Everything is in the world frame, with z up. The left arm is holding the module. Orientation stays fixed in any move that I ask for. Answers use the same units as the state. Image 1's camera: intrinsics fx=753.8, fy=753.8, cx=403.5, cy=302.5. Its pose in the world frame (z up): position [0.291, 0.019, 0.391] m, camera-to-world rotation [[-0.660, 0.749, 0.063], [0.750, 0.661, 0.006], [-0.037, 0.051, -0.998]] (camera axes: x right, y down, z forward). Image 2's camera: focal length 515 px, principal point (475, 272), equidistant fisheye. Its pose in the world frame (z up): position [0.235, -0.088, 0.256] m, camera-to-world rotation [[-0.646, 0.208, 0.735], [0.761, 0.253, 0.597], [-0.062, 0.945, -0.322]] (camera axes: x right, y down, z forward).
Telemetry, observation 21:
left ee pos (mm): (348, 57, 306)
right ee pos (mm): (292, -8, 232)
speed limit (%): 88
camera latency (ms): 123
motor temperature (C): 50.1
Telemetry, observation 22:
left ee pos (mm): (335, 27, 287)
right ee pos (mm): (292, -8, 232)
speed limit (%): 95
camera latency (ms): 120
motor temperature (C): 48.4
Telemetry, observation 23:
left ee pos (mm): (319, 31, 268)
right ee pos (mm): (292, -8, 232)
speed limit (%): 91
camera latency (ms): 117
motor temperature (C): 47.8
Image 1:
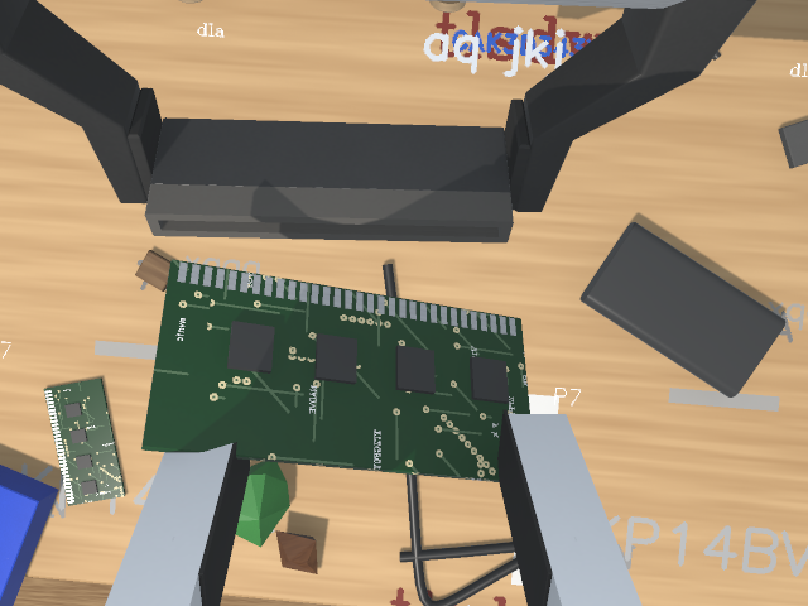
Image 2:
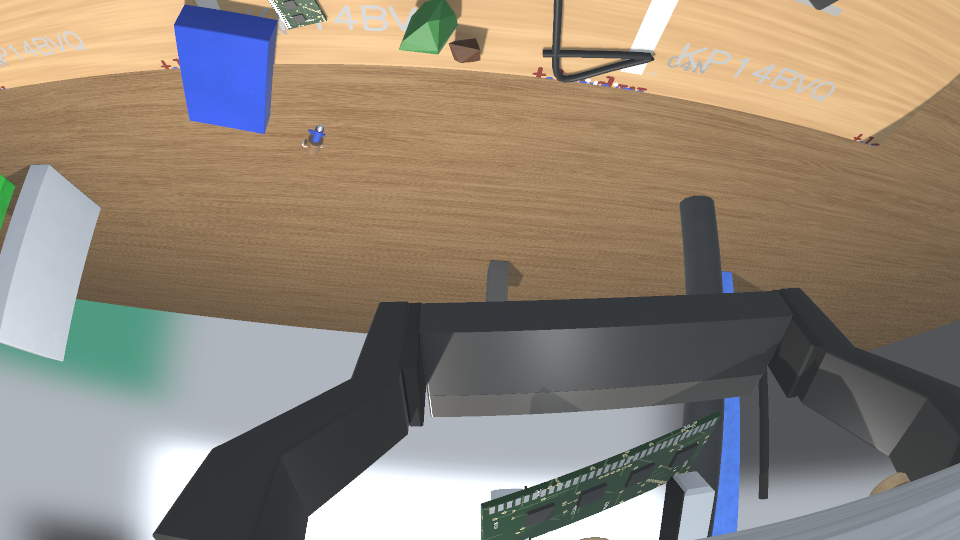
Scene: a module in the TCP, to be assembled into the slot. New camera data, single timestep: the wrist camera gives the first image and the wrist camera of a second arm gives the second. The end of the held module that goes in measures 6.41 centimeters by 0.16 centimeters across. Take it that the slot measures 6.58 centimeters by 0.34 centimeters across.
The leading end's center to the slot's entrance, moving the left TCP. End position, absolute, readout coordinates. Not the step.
(314, 18, 255)

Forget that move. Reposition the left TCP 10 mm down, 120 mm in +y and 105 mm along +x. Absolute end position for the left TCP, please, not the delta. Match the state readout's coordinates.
(424, 151, 258)
